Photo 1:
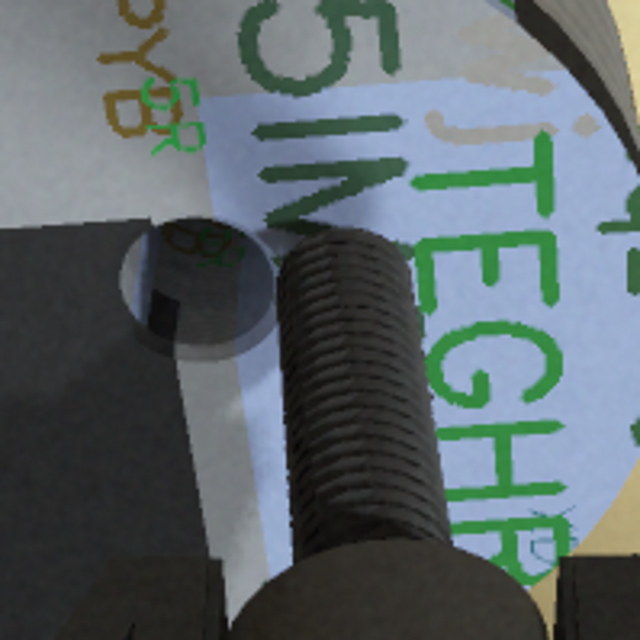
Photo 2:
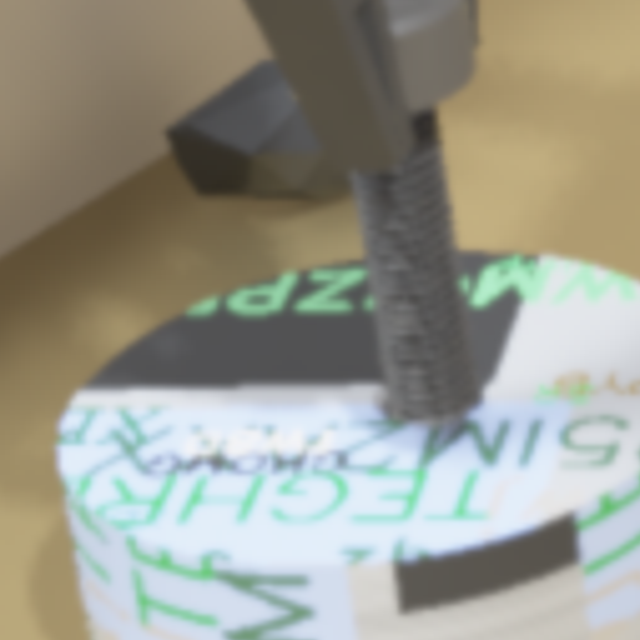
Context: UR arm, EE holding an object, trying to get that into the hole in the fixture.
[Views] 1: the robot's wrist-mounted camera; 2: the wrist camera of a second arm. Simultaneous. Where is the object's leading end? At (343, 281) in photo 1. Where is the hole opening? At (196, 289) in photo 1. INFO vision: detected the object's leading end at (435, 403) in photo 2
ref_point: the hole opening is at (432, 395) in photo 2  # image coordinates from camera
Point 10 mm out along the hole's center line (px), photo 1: (185, 388)
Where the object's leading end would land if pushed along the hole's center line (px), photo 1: (343, 243)
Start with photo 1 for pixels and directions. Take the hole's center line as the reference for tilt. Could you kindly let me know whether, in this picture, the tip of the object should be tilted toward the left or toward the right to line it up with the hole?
The tip should be tilted toward the right.
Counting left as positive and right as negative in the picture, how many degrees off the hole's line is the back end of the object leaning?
-4°
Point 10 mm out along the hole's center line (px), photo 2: (419, 294)
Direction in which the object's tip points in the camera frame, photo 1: [-0.08, -0.60, 0.80]
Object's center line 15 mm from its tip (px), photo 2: (411, 253)
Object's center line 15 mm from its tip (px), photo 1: (360, 441)
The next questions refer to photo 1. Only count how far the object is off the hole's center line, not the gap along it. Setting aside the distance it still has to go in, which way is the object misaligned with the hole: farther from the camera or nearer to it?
Nearer
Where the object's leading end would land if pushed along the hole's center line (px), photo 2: (440, 445)
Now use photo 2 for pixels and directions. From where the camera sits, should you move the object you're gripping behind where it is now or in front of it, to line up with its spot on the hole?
Behind
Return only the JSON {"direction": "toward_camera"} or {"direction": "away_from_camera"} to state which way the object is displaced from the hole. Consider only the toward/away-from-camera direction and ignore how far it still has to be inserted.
{"direction": "toward_camera"}
